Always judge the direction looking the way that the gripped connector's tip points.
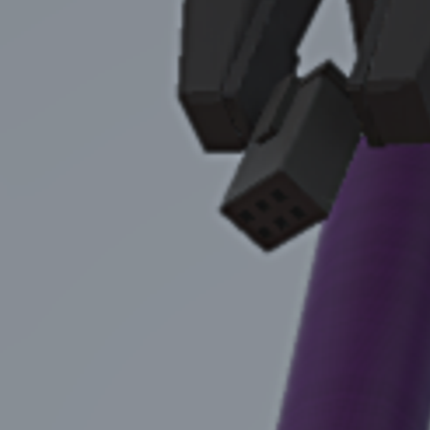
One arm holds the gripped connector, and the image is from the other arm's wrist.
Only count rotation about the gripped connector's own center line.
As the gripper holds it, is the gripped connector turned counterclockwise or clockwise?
Clockwise
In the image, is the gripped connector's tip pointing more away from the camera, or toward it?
Toward
